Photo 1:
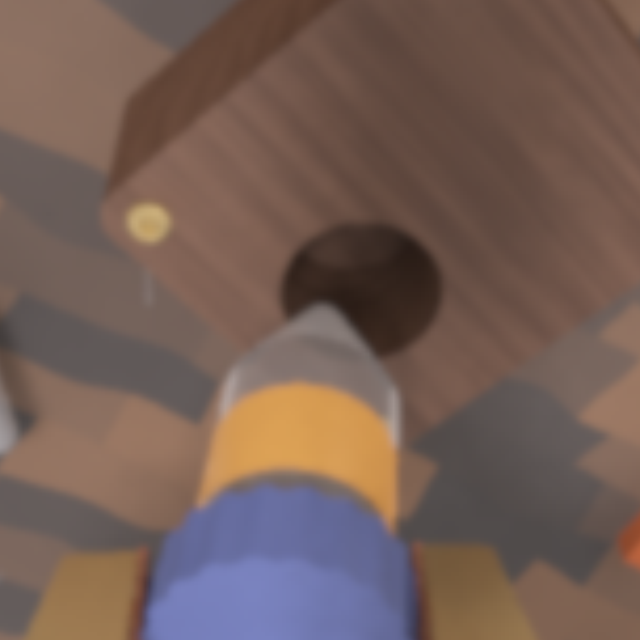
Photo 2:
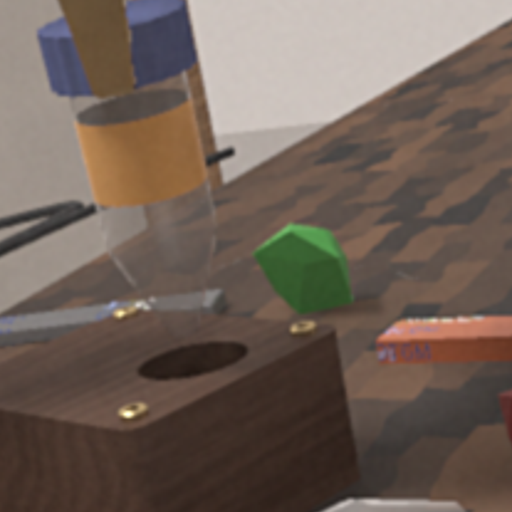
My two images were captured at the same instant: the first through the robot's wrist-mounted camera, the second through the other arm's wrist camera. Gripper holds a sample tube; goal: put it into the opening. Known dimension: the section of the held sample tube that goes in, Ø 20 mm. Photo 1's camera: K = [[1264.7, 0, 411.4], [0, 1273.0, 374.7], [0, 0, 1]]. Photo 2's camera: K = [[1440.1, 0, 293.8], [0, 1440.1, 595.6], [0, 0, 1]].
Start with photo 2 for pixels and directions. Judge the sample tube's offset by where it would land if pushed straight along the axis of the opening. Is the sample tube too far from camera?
No
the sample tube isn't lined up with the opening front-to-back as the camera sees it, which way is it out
forward, toward the camera
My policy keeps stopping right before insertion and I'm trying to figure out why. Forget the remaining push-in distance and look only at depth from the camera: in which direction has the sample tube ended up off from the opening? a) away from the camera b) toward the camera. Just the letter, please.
b
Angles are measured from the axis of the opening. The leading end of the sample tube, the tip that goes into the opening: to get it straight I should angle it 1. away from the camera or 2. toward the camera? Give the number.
2
